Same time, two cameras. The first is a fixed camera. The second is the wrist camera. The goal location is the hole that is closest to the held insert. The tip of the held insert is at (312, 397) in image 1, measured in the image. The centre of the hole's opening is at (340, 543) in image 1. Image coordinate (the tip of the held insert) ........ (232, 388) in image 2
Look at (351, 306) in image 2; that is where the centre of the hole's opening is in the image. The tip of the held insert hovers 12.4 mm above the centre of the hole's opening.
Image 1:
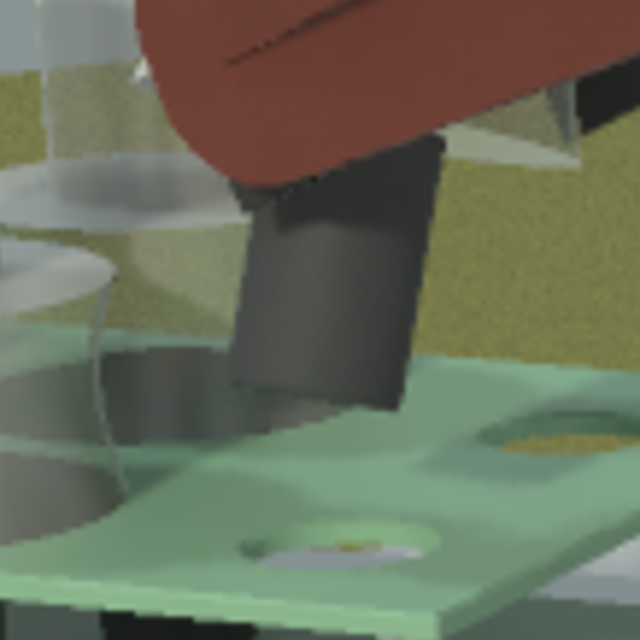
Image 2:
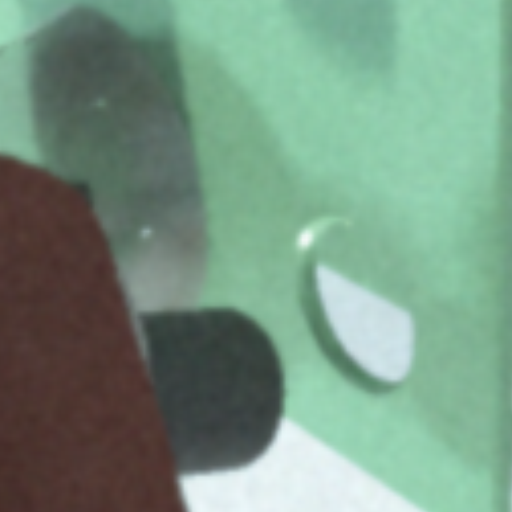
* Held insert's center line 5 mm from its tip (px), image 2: (185, 393)
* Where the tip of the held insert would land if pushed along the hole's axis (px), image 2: (353, 337)
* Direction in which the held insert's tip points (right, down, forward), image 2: [0.85, -0.09, 0.52]
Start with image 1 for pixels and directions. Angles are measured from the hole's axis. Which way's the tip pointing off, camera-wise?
Toward the camera.
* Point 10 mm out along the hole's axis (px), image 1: (332, 419)
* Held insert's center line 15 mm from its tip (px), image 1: (344, 207)
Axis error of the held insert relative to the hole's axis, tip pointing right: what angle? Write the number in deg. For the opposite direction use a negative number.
-13
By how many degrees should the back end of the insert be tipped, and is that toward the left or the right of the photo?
13°, toward the left.
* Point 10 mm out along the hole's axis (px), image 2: (254, 347)
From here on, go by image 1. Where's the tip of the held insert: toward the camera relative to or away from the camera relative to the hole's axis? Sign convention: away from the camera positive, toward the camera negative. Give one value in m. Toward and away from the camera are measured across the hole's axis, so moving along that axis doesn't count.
-0.003
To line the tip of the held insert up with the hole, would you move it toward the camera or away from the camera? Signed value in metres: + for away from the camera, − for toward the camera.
0.003
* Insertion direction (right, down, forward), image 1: [-0.01, 0.96, 0.29]
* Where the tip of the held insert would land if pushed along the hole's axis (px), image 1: (321, 552)
